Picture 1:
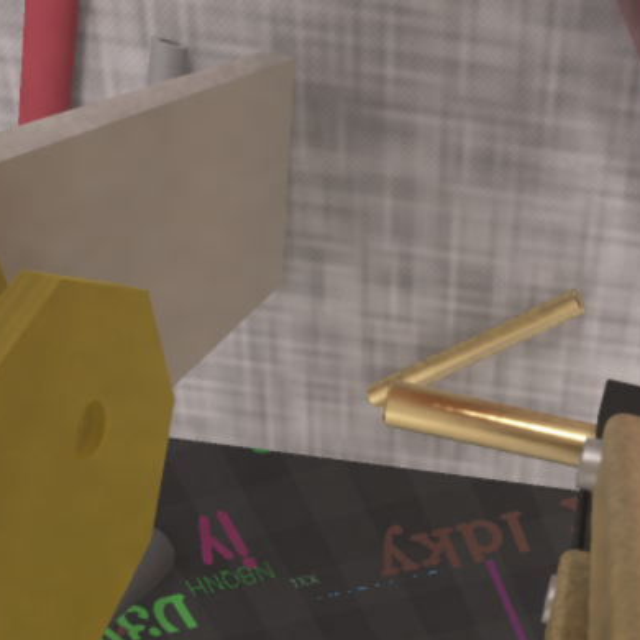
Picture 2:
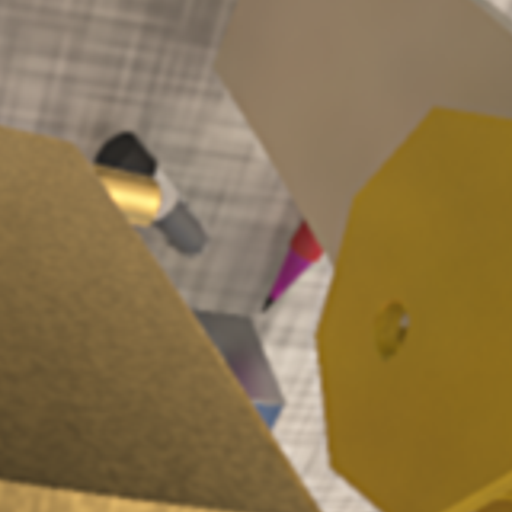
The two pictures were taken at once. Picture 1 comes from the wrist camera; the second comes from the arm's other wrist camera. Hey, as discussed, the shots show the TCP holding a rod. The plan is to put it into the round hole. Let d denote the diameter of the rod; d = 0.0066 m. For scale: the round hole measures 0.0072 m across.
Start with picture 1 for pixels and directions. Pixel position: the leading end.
(388, 401)
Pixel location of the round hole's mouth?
(93, 431)
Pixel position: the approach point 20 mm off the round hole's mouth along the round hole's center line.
(264, 467)
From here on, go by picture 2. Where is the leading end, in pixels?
(152, 203)
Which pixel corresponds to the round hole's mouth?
(389, 329)
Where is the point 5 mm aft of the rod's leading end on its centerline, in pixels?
(119, 195)
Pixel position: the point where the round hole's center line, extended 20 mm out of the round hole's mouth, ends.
(260, 303)
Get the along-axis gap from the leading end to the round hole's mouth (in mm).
29.6 mm
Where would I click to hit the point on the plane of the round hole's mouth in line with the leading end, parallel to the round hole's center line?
(333, 244)
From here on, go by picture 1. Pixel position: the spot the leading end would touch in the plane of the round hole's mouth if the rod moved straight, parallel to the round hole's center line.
(171, 354)
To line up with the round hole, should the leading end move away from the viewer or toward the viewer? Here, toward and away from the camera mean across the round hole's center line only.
toward
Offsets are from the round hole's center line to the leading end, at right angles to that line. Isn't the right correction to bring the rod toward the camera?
Yes
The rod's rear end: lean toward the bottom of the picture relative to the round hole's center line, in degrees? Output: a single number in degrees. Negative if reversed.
0
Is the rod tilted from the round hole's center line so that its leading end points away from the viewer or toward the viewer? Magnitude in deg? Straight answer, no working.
0°
